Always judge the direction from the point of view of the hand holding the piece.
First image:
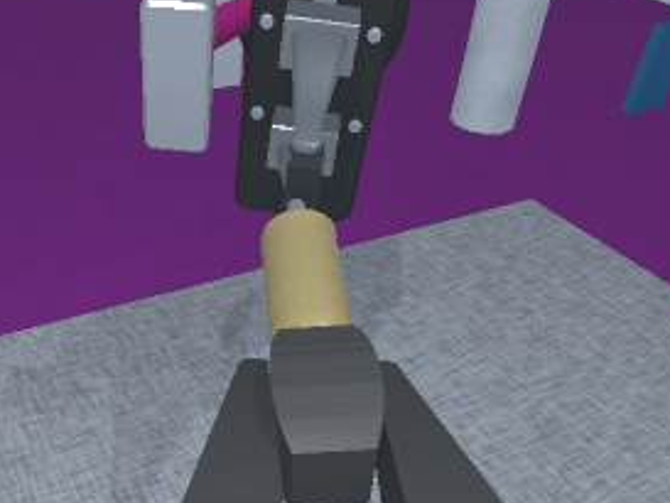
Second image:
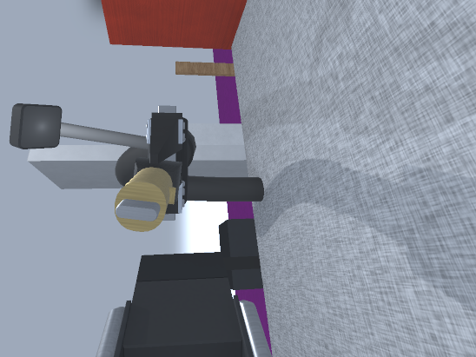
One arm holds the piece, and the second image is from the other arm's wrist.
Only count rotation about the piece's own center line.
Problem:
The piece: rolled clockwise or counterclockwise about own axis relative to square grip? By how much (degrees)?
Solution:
counterclockwise, 7°

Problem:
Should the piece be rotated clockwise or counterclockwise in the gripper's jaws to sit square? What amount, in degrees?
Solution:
clockwise, 7°
